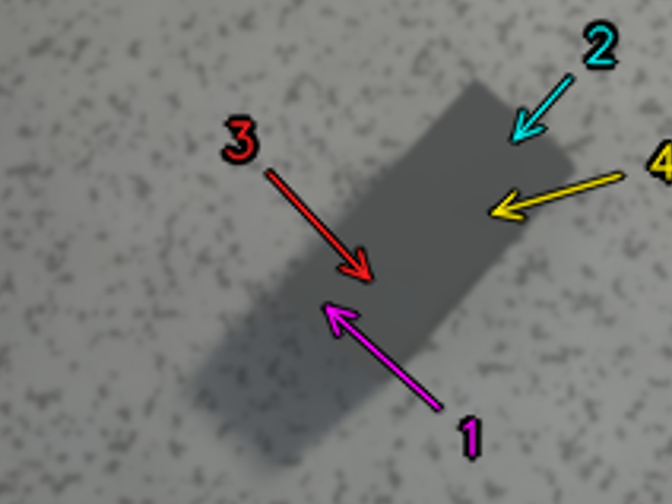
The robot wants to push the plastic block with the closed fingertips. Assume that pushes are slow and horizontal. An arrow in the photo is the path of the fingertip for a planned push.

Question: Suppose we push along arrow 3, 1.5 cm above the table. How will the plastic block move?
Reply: It slides, and turns counterclockwise by about 25° (seen from above).
